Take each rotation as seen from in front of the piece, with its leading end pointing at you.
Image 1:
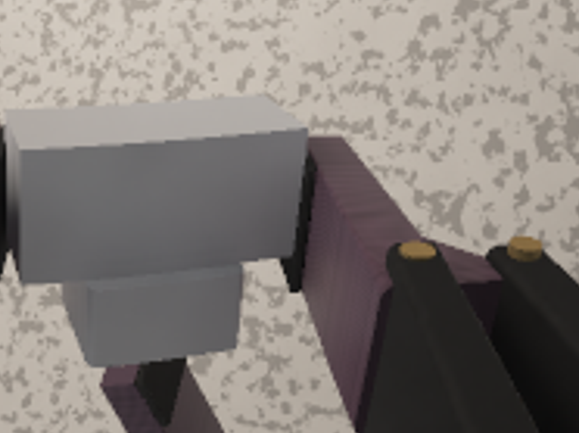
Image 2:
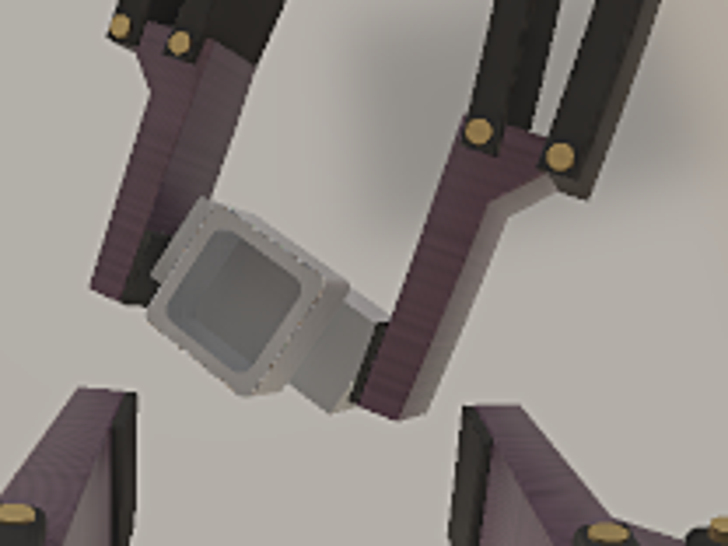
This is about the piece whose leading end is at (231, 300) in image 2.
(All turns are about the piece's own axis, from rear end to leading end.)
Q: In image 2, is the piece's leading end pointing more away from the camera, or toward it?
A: Toward

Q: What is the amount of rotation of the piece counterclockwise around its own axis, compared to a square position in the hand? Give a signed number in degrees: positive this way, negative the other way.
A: -14
